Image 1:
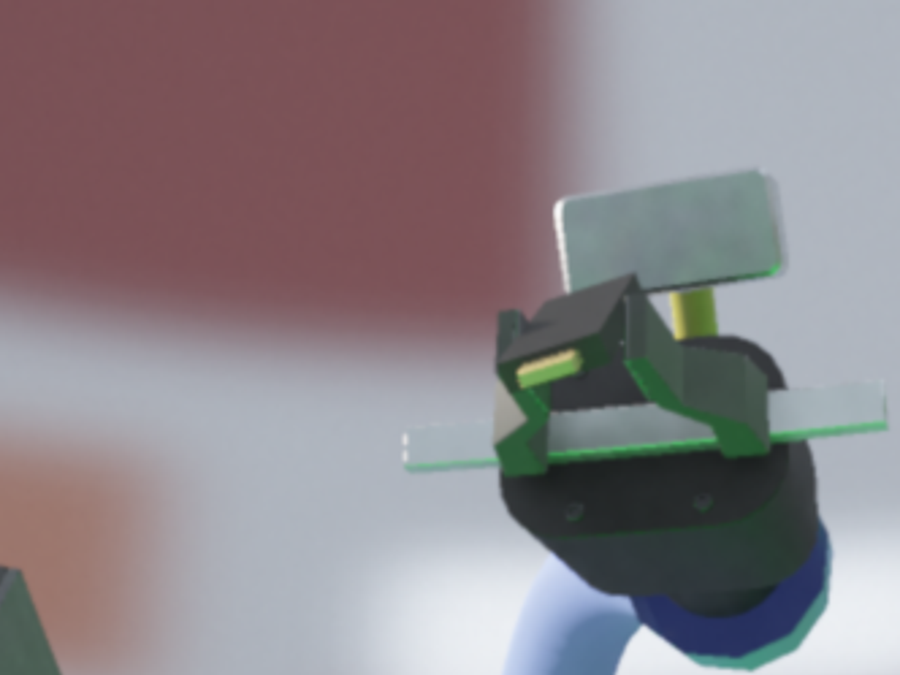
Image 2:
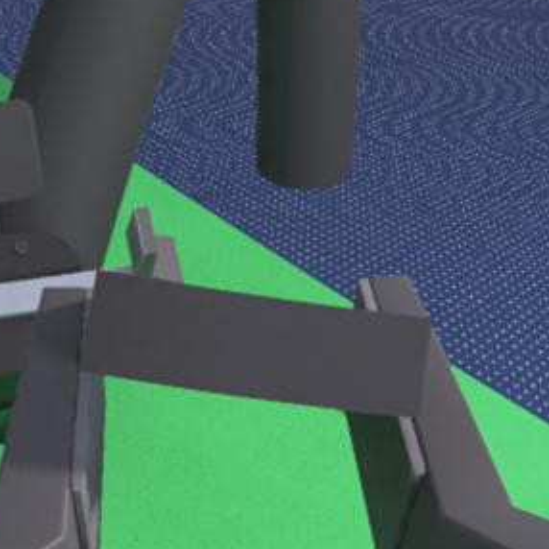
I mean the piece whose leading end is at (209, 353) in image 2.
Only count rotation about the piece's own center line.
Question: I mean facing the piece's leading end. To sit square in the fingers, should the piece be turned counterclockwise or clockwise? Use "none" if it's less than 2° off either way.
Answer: clockwise
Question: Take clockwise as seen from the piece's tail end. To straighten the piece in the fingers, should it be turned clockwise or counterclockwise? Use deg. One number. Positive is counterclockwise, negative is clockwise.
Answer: +11
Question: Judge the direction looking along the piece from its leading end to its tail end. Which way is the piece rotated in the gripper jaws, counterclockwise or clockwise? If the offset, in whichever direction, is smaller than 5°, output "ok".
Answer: counterclockwise
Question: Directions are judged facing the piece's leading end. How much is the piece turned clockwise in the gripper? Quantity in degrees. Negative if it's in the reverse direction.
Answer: -11
